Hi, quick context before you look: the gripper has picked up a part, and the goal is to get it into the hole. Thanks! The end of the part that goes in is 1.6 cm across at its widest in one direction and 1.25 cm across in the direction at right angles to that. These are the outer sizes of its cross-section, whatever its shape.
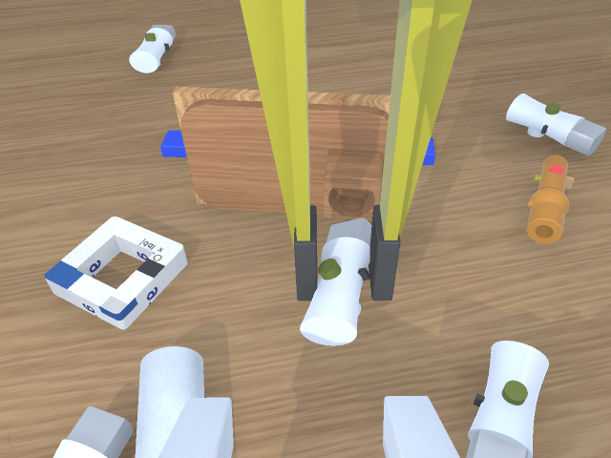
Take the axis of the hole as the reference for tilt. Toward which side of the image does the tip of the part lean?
Right
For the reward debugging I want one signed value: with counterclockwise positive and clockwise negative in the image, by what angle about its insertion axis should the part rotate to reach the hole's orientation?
-28°
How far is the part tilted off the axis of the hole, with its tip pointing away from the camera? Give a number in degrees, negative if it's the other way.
-1
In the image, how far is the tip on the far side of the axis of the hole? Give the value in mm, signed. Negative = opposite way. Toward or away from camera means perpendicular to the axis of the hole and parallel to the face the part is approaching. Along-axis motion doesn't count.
-1.8
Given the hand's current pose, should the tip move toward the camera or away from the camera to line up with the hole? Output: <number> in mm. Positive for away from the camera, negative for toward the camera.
1.8
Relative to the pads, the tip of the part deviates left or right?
Right
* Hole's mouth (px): x=351, y=199
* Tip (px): x=352, y=229
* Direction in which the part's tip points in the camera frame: [0.23, -0.69, 0.69]
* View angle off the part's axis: 45 deg
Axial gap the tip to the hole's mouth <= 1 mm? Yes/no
No
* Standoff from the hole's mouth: 18.2 mm
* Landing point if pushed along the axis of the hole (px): x=355, y=196
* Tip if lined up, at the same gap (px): x=348, y=232
